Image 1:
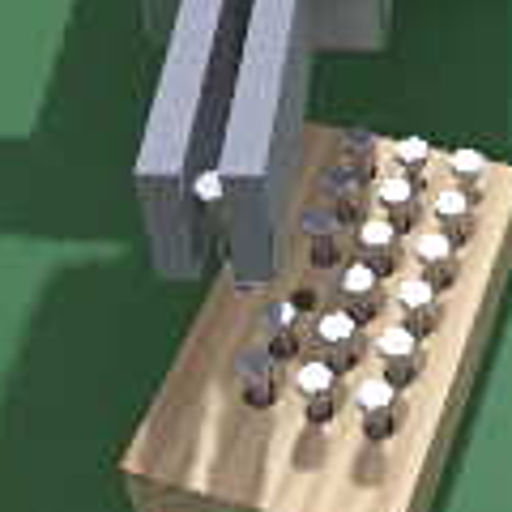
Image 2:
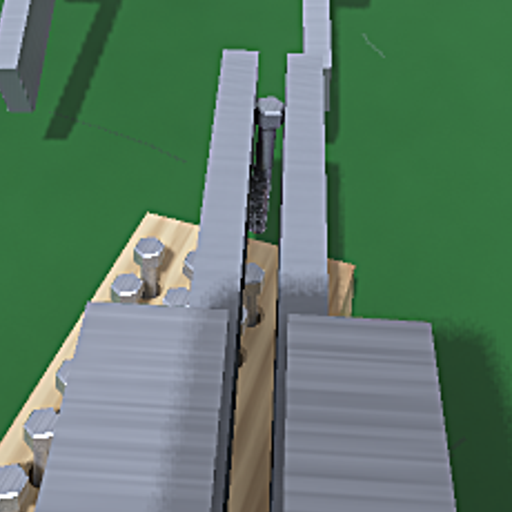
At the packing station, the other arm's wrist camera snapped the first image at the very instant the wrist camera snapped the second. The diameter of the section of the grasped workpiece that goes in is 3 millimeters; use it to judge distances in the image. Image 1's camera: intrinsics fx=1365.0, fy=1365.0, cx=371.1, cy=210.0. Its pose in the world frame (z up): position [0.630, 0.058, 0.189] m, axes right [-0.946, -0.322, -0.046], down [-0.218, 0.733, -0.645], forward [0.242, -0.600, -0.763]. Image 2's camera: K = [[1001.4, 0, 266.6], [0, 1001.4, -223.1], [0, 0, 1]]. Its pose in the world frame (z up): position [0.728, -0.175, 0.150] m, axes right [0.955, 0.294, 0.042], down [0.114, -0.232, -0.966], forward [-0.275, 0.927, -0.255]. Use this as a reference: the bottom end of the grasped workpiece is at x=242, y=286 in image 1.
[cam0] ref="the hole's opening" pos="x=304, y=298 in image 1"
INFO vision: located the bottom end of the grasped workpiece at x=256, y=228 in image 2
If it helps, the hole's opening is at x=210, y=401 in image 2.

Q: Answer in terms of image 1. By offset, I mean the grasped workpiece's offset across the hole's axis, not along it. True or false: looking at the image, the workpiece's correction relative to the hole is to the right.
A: True
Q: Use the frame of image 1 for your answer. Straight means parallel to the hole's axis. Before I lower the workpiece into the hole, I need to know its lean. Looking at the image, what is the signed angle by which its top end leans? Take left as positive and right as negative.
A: 3°
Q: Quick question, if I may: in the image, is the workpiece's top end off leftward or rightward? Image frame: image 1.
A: It is off 3° leftward.
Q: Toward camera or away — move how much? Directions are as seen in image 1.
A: 11.9 mm away from the camera.
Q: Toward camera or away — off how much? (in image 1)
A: 11.9 mm toward the camera.
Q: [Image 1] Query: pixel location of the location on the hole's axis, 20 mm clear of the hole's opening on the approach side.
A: x=293, y=216
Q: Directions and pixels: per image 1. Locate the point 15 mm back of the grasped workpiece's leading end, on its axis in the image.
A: x=222, y=220
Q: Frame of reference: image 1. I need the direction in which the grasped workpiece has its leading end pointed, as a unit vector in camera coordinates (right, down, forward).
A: [0.10, 0.62, 0.78]
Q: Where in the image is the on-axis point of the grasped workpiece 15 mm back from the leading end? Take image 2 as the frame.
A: x=265, y=146
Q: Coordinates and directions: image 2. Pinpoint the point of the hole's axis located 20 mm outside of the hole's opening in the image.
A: x=214, y=293
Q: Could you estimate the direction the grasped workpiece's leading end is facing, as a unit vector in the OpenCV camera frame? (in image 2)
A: [-0.10, 0.97, 0.23]
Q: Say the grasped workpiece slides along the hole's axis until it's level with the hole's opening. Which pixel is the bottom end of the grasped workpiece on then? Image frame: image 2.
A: x=251, y=334
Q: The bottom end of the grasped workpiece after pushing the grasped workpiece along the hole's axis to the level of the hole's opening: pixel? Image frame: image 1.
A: x=259, y=369
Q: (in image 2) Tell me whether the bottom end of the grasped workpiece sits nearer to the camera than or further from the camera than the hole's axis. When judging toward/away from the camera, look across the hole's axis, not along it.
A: further
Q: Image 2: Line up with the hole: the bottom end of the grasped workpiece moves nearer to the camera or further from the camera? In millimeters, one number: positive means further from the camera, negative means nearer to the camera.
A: -13.4
